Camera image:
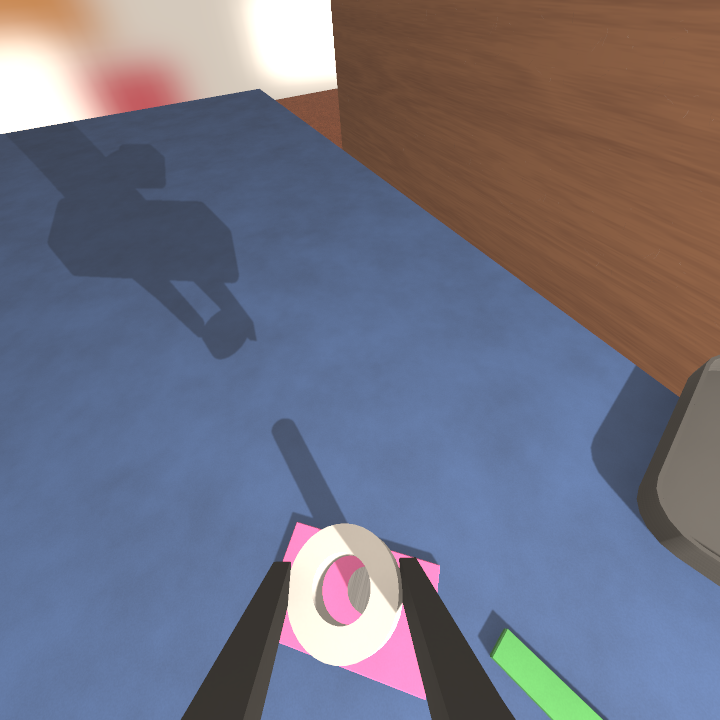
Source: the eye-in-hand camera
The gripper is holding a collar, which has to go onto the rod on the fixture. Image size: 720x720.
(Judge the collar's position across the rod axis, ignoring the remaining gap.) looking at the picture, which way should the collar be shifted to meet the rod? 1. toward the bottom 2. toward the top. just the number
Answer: 2
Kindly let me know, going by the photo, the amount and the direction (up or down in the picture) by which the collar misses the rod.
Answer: Down, 3 mm
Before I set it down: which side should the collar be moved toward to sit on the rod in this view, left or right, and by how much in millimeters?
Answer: Right, 4 millimeters
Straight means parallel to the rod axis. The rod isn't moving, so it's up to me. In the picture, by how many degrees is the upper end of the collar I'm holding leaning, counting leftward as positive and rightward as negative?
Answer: 11°
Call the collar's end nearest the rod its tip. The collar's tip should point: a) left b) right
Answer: a
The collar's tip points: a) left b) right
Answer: b
